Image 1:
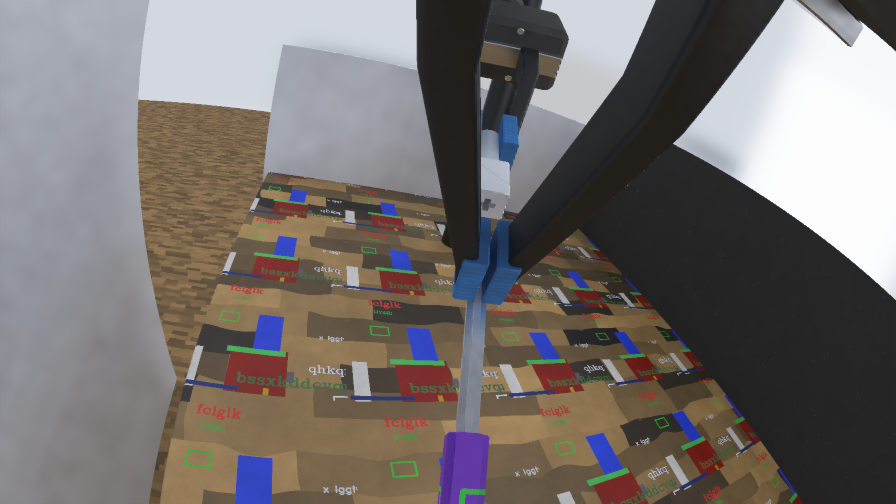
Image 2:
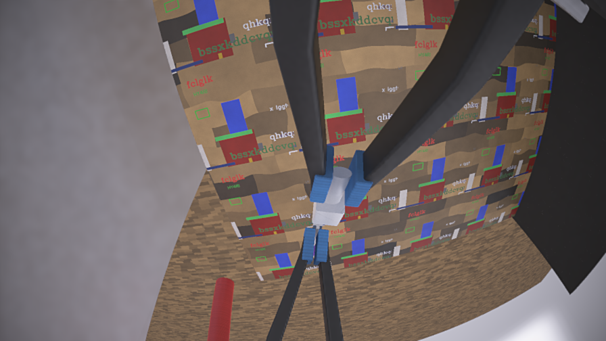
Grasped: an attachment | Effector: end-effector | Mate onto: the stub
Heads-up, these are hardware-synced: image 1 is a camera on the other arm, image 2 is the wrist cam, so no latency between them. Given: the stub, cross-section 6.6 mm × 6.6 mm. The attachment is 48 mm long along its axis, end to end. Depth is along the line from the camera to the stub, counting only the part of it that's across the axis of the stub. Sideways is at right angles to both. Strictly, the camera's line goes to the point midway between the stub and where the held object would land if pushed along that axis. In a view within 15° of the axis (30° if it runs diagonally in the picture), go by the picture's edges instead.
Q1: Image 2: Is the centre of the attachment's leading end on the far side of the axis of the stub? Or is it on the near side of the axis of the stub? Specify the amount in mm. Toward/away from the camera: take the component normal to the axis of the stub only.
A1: near side, 0.7 mm
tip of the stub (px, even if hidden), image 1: [479, 253]
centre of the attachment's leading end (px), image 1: [486, 204]
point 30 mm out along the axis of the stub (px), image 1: [482, 195]
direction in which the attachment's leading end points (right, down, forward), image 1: [-0.10, 0.81, -0.57]
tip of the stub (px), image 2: [318, 224]
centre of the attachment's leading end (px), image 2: [325, 213]
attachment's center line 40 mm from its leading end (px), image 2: [338, 180]
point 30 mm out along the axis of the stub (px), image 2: [324, 206]
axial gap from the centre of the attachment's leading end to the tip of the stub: 23.8 mm
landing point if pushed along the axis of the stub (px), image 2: [320, 226]
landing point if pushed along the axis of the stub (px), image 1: [484, 252]

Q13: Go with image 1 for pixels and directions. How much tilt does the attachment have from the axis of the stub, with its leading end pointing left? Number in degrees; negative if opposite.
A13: 0

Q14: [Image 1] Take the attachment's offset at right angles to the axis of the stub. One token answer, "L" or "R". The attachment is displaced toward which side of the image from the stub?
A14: R

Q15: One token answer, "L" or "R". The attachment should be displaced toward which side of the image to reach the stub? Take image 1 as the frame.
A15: L
